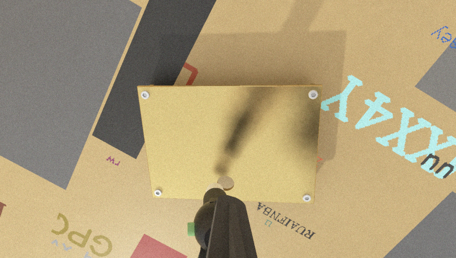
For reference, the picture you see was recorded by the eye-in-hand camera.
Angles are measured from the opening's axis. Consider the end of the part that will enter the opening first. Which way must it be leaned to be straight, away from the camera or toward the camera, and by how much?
Toward the camera, 19°
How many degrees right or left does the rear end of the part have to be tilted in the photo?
6° left.
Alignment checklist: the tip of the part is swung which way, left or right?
left
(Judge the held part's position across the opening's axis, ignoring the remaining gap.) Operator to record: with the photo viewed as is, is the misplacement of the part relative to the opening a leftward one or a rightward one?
Leftward
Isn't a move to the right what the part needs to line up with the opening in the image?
Yes
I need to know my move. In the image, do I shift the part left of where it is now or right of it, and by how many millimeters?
Right of it, 6 mm
